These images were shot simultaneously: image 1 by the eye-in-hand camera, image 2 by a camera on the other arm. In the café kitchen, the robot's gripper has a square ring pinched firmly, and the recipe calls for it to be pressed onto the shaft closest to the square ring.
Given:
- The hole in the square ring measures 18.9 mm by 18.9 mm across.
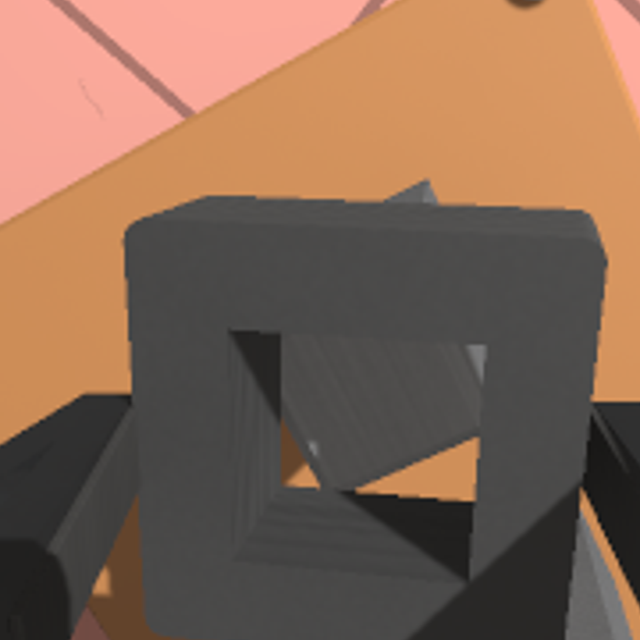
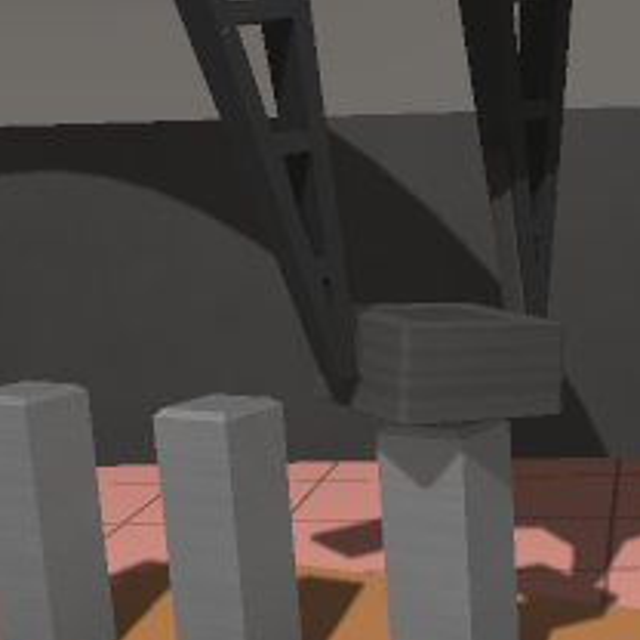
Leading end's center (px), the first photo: [383, 396]
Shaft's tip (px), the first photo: [368, 389]
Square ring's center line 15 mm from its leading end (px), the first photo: [355, 451]
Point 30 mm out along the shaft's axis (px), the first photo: [335, 525]
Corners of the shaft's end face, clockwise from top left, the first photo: [257, 352], [406, 279], [477, 426], [333, 489]
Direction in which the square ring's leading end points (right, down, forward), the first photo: [0.18, -0.36, 0.92]
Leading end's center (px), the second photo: [436, 404]
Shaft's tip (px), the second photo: [443, 419]
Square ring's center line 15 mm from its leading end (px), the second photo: [438, 324]
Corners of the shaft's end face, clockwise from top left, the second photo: [386, 425], [429, 409], [498, 414], [458, 430]
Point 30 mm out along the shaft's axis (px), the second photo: [434, 259]
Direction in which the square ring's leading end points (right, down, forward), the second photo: [-0.05, 0.98, 0.21]
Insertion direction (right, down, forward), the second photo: [0.03, 0.97, 0.24]
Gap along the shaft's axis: 0.0031 m
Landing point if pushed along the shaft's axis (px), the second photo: [437, 421]
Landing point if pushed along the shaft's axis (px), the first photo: [385, 386]
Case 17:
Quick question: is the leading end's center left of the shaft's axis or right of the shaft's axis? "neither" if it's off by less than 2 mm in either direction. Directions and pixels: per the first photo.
neither
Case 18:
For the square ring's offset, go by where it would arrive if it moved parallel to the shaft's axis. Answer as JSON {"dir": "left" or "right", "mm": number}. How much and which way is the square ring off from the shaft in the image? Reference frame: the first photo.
{"dir": "right", "mm": 1.5}
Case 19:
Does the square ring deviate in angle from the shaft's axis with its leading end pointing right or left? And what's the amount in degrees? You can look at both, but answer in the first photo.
Right, 5°
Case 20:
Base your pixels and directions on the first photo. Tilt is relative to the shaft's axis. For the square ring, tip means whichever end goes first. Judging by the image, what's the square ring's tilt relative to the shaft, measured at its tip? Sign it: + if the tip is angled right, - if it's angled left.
5°
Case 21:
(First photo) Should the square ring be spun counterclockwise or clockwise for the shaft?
Counterclockwise
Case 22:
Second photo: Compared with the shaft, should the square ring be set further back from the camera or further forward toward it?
Further back
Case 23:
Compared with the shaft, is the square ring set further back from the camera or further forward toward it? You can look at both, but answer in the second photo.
Further forward
